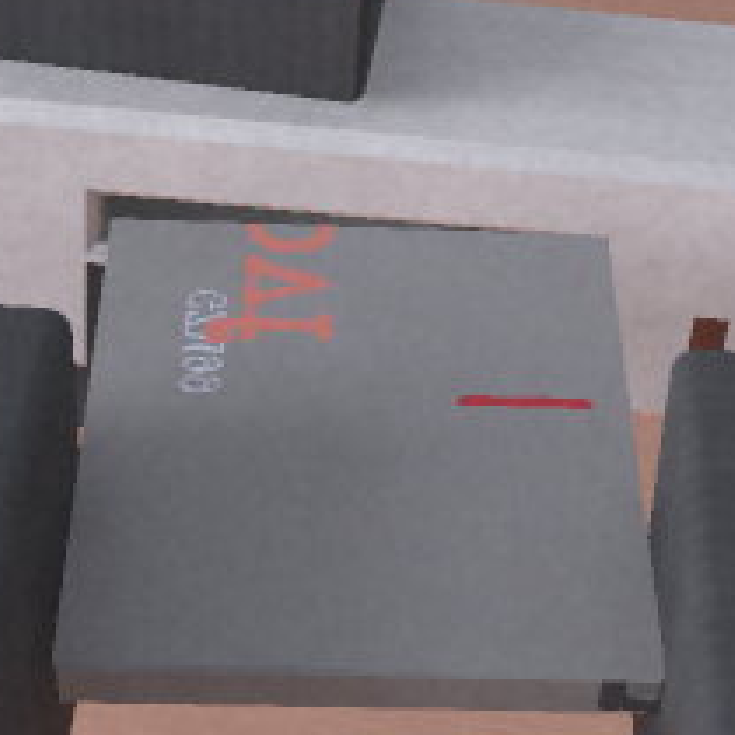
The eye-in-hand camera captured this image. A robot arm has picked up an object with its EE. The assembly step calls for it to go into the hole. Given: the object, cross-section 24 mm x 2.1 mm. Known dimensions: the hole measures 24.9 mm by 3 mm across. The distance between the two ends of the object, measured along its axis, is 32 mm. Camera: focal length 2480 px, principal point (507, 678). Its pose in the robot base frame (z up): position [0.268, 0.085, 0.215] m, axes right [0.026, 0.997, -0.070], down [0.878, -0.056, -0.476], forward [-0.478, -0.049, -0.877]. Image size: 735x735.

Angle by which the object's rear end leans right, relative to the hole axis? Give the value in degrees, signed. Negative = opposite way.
+2.5
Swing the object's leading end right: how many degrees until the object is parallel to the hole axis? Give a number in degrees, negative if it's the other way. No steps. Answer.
+2.5
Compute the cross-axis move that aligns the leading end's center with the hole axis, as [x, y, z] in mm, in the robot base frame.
[1.2, -1.8, -3.4]
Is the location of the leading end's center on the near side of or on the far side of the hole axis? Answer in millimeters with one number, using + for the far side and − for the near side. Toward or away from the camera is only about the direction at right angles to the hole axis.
-3.9
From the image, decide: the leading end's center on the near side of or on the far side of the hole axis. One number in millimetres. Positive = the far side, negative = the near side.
-3.9
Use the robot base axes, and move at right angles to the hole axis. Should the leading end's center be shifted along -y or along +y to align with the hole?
-y
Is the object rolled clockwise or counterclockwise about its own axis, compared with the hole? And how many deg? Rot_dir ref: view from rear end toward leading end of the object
2.3° counterclockwise
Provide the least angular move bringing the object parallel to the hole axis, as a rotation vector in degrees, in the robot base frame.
[1, -1, -2]
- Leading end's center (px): (360, 243)
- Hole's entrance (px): (338, 245)
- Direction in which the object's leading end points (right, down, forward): [-0.04, -0.68, 0.73]
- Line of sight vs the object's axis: 32.9°
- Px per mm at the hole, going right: 19.5
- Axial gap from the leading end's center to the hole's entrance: 5.7 mm
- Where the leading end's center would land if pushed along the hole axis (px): (365, 182)
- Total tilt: 2.5°
